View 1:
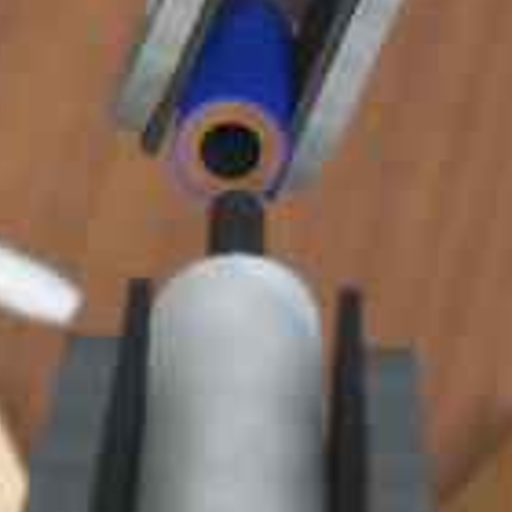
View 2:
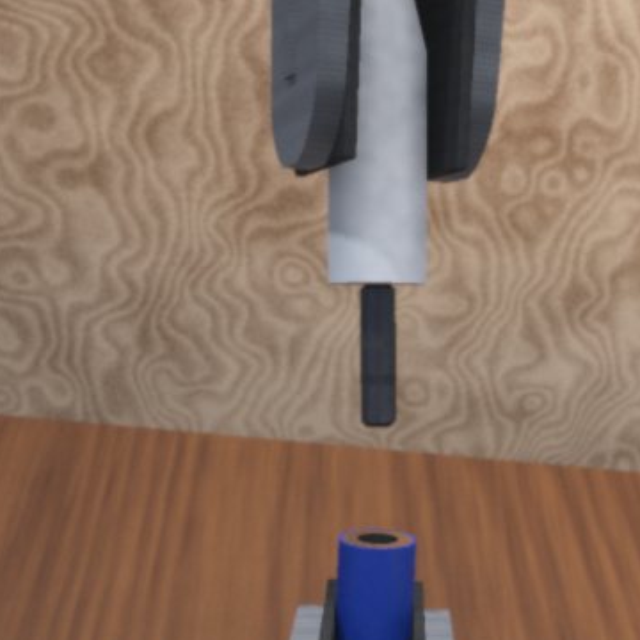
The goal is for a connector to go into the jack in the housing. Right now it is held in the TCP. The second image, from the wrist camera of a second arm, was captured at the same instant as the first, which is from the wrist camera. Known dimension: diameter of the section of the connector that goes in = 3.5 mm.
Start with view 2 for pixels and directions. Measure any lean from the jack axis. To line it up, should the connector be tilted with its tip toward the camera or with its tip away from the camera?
Tilt it 4° with its tip away from the camera.

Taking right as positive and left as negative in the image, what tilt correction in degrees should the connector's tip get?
-3°

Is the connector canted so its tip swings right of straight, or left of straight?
Right

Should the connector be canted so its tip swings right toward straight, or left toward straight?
Left

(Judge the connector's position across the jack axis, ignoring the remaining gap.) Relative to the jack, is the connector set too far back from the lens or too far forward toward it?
Too far forward toward the lens, 1.0 mm.

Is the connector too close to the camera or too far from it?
Too close
